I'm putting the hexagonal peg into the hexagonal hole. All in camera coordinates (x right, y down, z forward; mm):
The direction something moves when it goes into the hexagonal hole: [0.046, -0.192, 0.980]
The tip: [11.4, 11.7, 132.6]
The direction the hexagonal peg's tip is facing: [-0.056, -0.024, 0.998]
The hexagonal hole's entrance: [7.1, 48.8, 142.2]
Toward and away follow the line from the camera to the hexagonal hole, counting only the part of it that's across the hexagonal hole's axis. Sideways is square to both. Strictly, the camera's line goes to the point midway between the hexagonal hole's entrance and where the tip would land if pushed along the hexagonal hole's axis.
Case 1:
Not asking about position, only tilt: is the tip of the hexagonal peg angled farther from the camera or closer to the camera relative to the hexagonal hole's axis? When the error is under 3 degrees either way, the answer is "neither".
Farther
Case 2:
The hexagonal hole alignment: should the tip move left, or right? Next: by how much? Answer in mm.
Left, 6.7 mm
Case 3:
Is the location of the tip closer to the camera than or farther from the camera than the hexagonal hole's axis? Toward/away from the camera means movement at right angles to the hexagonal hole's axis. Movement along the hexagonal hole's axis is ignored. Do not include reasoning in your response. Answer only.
Closer
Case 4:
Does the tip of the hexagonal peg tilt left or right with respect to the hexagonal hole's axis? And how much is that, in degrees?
Left, 6 degrees
